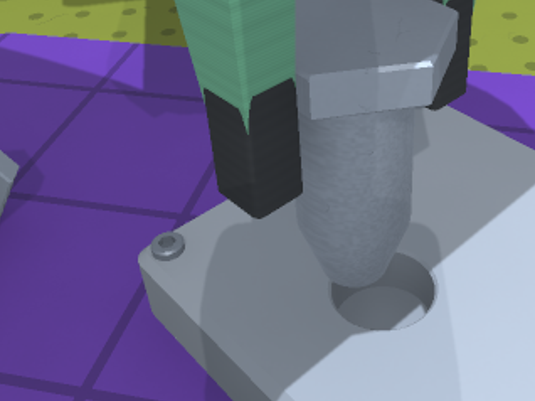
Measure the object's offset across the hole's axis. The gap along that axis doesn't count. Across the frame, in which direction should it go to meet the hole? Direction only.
right

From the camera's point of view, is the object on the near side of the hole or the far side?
The near side.

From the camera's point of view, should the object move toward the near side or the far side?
Toward the far side.

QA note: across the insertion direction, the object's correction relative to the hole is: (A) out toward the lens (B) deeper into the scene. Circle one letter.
B
